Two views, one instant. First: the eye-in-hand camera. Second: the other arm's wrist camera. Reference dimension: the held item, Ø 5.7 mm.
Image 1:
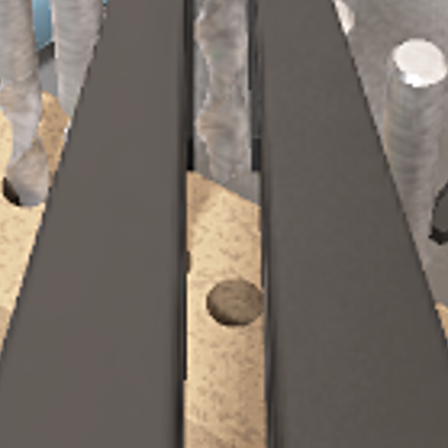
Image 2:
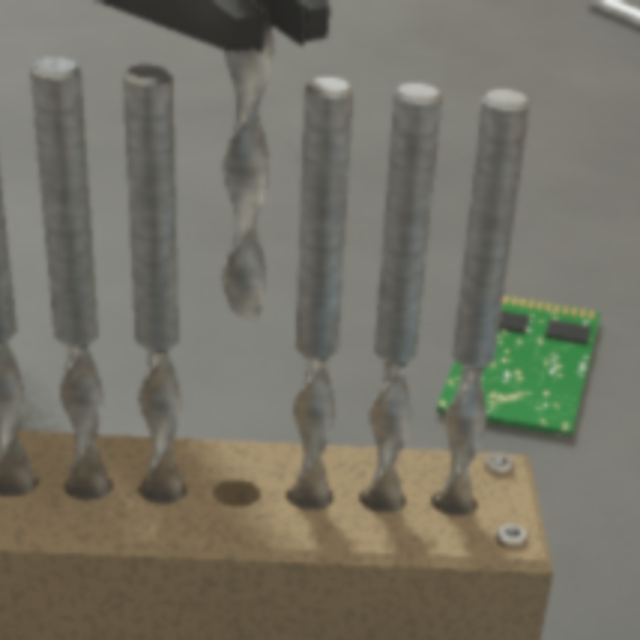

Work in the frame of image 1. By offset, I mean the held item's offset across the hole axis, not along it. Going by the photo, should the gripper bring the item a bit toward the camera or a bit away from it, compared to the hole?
A bit away from the camera, 0.9 mm.

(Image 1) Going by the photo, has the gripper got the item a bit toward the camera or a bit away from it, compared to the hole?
A bit toward the camera, 0.9 mm.
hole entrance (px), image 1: (234, 302)
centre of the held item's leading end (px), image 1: (221, 166)
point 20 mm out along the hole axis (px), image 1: (235, 198)
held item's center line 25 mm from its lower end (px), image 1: (221, 4)
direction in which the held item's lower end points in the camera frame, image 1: [0.01, 0.74, 0.67]
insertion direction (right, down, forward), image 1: [0.01, 0.73, 0.68]
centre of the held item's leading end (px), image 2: (243, 311)
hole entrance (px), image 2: (236, 493)
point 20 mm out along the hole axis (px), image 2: (237, 365)
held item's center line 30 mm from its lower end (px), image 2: (247, 71)
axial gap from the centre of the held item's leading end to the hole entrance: 26.9 mm
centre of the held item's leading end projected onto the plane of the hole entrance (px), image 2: (242, 487)
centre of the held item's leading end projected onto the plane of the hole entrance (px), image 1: (222, 308)

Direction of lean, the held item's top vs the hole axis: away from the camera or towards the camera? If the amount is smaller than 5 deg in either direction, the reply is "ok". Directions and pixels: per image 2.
ok

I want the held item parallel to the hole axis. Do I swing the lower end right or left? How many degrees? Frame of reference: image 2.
right, 0.5 deg

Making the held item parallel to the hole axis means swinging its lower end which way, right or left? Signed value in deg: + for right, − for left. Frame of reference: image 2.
0.5
